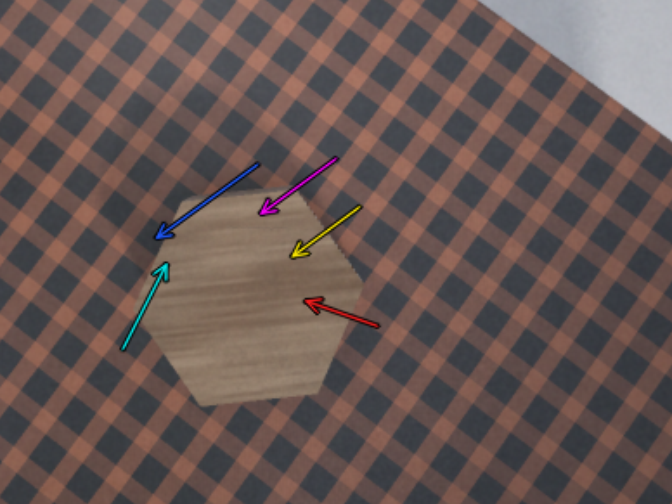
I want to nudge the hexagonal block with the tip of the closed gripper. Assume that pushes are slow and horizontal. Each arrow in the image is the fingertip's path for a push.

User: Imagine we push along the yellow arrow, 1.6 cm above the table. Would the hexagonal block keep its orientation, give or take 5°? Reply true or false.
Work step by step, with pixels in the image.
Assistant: The push goes from (359, 206) to (293, 256).
In the image, it goes mostly left.
The center of mass is at (250, 287).
The push's line passes through the center of mass.
Pushing left, through the center of mass, slides it with almost no turn.
Answer: true
